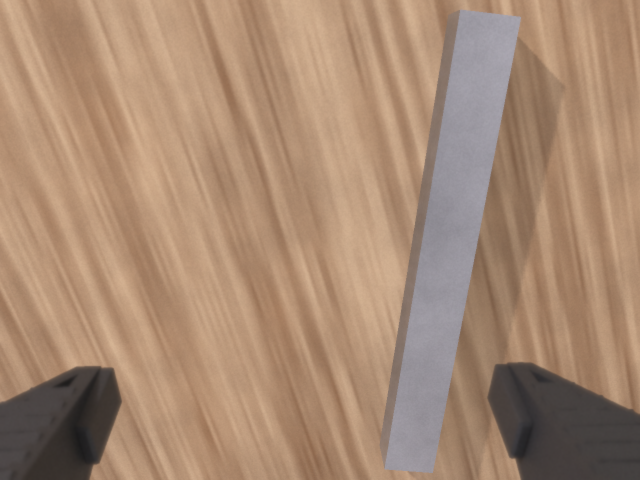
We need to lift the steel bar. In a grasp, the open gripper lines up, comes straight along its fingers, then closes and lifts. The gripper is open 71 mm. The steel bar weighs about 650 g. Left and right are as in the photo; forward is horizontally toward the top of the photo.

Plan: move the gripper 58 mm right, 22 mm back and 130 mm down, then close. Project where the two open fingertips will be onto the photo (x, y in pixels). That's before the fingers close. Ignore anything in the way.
(358, 267) and (523, 266)

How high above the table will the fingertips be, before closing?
13 mm

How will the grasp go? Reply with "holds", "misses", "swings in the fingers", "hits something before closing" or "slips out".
holds

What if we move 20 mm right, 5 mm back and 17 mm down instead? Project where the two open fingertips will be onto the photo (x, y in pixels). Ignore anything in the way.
(236, 360) and (551, 357)

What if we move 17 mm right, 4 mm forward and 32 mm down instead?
(228, 300) and (517, 298)

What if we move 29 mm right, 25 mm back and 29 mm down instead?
(280, 409) and (557, 406)

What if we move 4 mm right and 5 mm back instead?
(144, 405) and (510, 401)

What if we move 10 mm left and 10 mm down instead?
(86, 358) and (427, 355)

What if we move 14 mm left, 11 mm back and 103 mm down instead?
(172, 264) and (363, 264)
